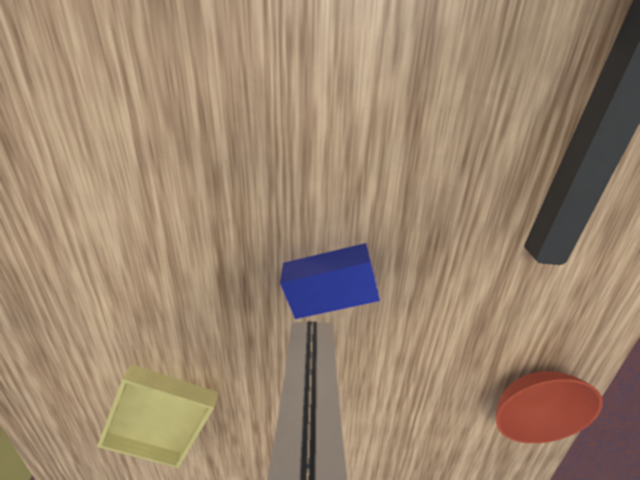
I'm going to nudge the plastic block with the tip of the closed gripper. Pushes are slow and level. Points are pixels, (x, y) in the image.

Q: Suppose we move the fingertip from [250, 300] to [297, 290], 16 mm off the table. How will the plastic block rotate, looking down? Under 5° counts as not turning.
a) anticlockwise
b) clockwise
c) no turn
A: c
